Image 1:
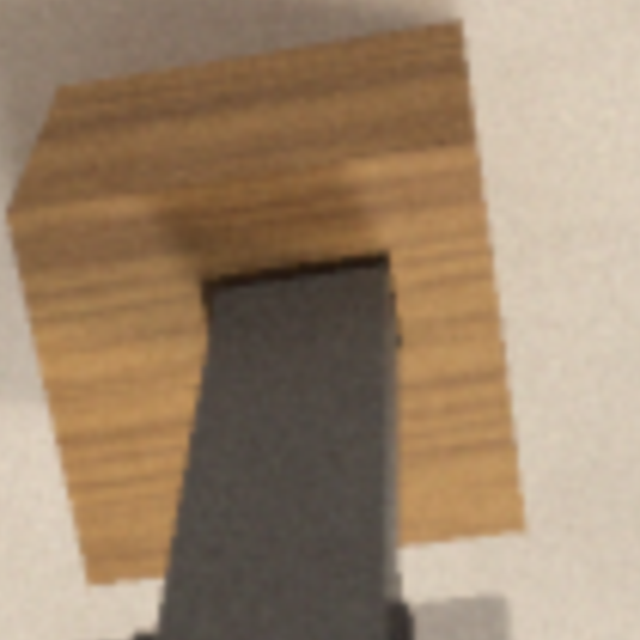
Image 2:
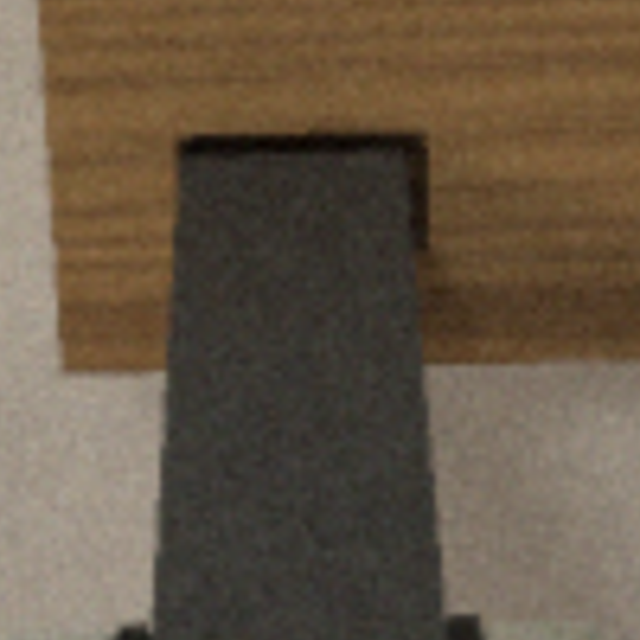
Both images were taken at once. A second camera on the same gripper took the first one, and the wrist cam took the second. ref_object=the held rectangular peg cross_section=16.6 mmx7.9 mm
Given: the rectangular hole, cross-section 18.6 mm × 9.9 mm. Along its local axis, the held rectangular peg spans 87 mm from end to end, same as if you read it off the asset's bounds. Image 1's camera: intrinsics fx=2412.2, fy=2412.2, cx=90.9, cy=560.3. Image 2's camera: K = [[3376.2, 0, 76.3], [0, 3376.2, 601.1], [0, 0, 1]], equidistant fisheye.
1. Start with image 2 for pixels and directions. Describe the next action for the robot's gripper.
Move the held rectangular peg 1 mm to the right. Then slide it straight in.
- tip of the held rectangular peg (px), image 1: [307, 316]
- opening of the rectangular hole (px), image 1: [300, 312]
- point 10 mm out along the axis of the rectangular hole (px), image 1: [296, 351]
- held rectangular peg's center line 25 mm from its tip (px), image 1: [298, 419]
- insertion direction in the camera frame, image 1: [0.11, -0.46, 0.88]
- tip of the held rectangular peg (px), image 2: [292, 202]
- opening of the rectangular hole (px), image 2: [302, 194]
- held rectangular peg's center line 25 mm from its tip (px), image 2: [295, 352]
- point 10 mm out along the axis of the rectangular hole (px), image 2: [304, 250]
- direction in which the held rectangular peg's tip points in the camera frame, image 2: [0.05, -0.51, 0.86]
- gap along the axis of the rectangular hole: 1 mm
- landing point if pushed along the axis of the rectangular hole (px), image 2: [292, 195]
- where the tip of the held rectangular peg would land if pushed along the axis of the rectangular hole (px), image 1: [307, 310]
